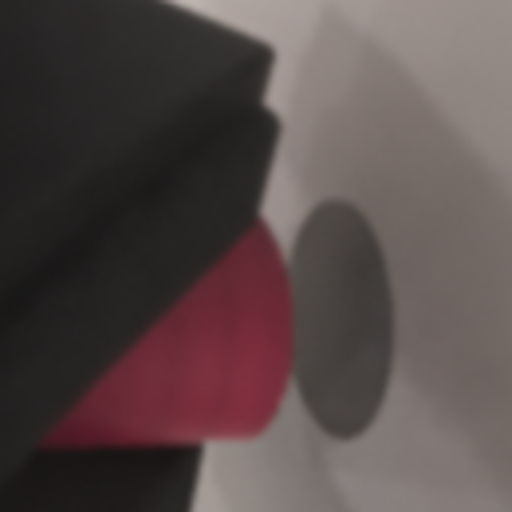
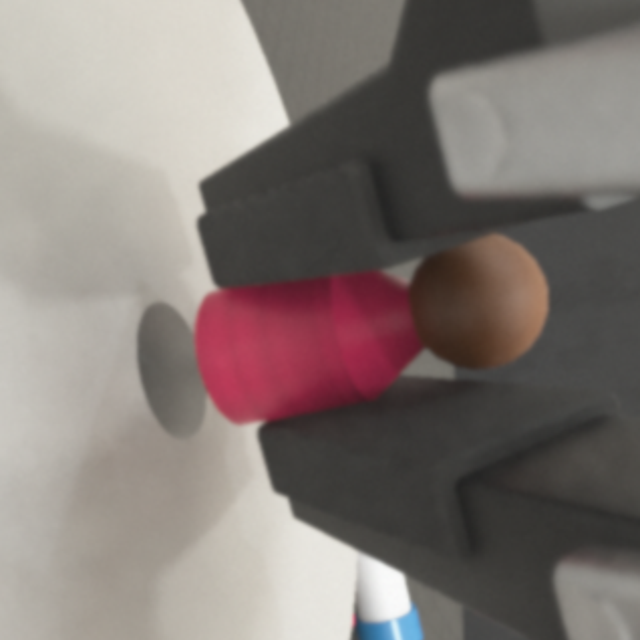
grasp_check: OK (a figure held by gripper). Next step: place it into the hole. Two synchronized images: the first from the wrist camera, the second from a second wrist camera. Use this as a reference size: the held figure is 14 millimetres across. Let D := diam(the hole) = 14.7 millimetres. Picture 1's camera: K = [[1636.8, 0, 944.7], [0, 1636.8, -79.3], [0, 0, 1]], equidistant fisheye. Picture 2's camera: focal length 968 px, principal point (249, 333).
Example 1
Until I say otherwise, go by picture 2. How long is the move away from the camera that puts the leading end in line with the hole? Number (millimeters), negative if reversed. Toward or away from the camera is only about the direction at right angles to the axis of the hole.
0.0
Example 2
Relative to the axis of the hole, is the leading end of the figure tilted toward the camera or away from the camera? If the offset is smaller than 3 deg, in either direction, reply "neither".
neither
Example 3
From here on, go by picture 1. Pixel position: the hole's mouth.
(335, 319)
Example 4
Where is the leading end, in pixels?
(246, 320)
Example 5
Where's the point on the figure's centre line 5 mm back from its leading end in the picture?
(168, 320)
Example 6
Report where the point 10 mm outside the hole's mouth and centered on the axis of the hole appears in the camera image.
(183, 320)
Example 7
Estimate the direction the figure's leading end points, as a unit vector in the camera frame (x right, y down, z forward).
[0.66, 0.12, 0.74]
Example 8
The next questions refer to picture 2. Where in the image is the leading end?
(224, 358)
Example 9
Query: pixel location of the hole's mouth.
(173, 370)
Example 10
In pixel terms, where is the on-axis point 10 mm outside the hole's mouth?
(260, 350)
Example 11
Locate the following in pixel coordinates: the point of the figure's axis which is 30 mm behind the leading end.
(522, 290)
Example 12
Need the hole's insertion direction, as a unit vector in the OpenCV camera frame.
[-0.90, 0.21, 0.38]
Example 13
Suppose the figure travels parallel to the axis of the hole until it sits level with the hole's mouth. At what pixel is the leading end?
(173, 370)
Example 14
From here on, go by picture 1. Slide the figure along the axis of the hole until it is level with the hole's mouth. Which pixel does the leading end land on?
(335, 319)
